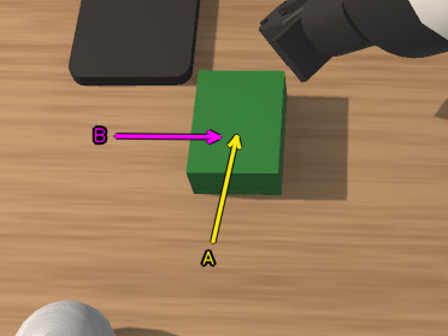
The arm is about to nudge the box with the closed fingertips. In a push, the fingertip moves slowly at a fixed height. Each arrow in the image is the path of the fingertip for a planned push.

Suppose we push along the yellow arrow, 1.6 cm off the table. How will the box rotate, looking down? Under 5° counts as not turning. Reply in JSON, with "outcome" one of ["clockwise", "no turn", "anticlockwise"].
{"outcome": "no turn"}

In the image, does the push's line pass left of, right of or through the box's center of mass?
Through it

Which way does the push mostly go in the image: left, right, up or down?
up
